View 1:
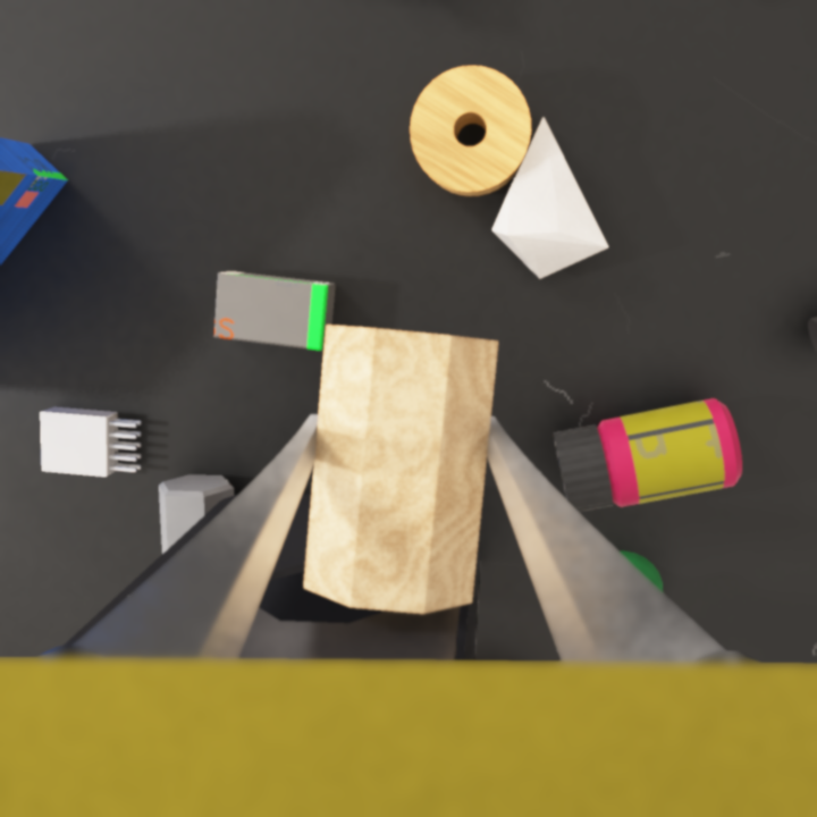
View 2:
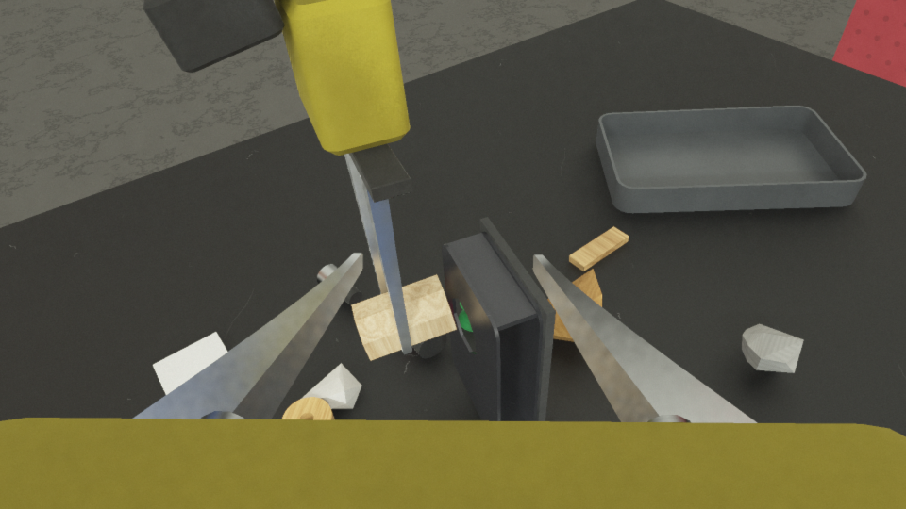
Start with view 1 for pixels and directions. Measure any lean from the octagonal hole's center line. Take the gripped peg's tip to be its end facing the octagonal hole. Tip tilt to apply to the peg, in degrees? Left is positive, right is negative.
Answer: -6.3°
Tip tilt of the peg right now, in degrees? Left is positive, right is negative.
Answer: +6.3°
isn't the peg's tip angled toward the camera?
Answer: yes
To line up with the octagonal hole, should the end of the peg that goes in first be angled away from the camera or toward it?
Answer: away
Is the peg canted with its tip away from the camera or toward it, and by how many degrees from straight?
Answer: Tip toward the camera, 6.5°
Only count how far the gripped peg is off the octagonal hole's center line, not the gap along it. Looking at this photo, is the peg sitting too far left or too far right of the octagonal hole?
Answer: It's sitting too far right.
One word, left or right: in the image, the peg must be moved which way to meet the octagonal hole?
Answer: left
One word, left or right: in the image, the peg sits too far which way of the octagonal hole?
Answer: right
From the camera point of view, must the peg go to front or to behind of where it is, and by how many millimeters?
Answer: To behind, 10 mm
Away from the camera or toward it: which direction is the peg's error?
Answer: Toward the camera.
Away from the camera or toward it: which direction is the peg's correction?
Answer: Away from the camera.
